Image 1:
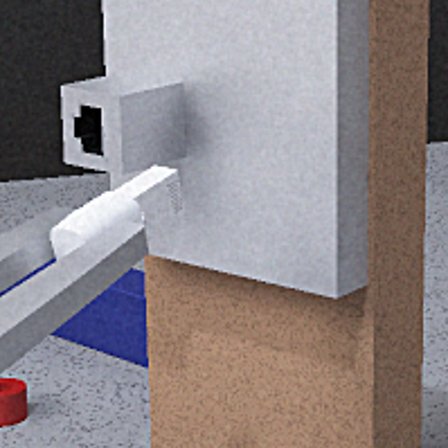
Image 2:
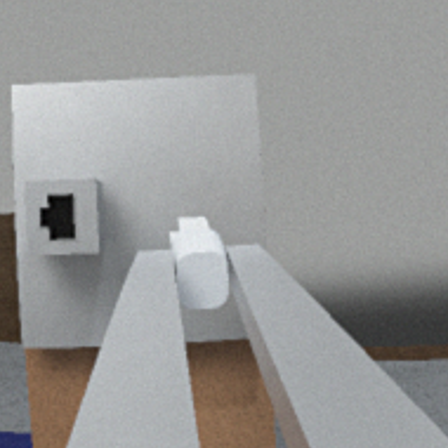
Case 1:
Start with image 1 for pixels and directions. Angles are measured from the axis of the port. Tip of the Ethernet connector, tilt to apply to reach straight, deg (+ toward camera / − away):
-5°

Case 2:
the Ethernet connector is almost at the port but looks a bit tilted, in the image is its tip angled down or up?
its tip is angled up.

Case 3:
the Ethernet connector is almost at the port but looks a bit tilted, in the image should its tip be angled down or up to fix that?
its tip should be angled down.

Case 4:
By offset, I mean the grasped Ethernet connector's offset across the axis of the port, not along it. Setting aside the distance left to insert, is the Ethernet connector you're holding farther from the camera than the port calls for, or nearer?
Nearer

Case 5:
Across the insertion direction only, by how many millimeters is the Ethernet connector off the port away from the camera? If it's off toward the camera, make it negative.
-28.8 mm

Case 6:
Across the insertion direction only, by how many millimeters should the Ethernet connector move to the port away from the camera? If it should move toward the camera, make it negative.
+28.8 mm

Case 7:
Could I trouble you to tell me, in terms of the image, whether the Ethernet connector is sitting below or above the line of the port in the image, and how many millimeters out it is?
Below, 18.5 mm

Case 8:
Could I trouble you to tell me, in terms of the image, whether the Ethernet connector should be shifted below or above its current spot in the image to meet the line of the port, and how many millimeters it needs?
Above, 18.5 mm

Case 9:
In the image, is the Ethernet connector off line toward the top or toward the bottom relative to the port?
Toward the bottom
